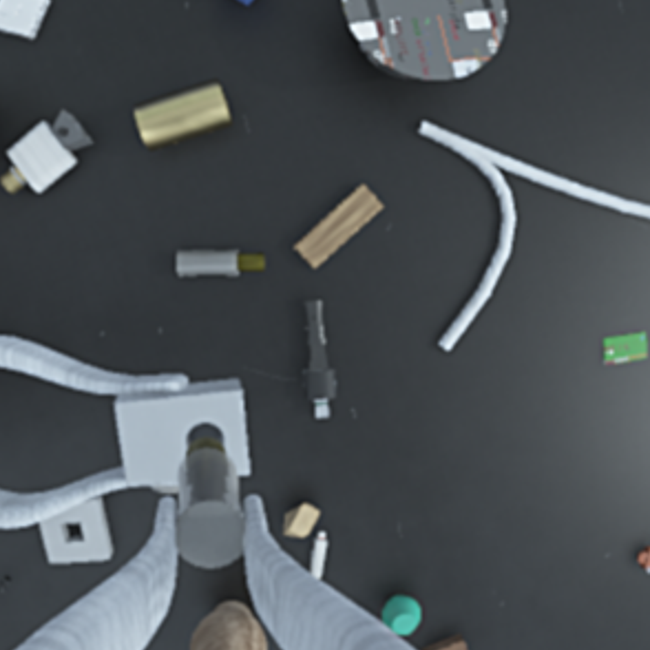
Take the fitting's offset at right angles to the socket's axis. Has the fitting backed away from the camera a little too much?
No
